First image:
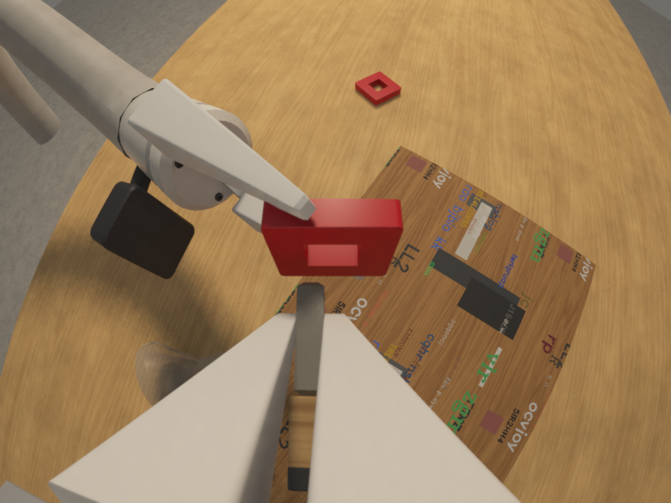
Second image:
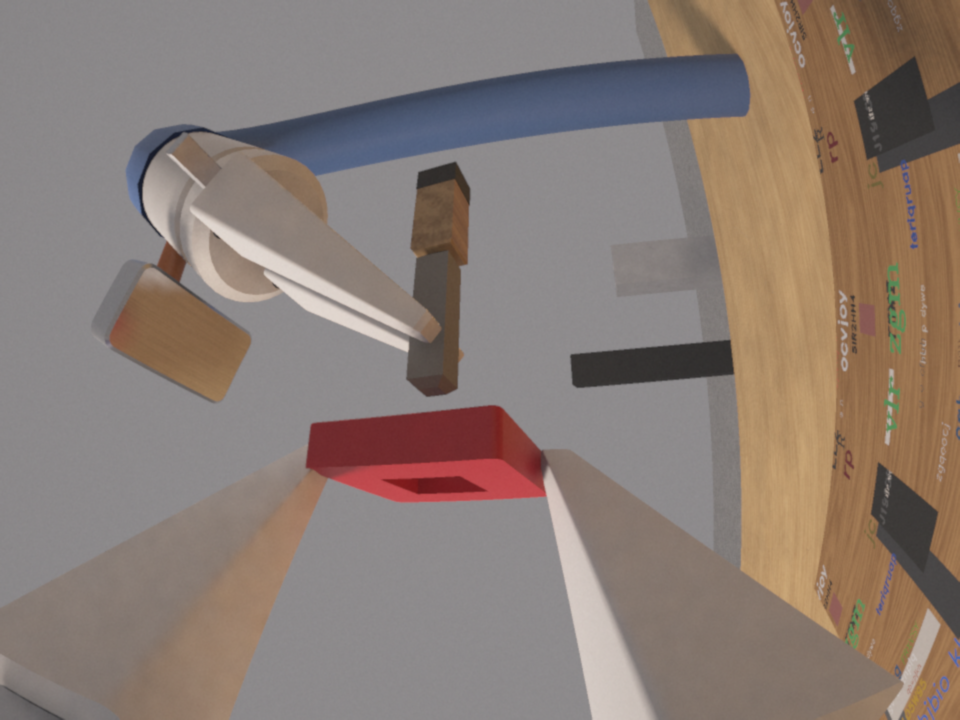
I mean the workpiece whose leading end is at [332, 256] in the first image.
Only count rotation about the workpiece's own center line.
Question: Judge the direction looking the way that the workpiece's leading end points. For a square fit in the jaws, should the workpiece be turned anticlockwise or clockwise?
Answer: clockwise
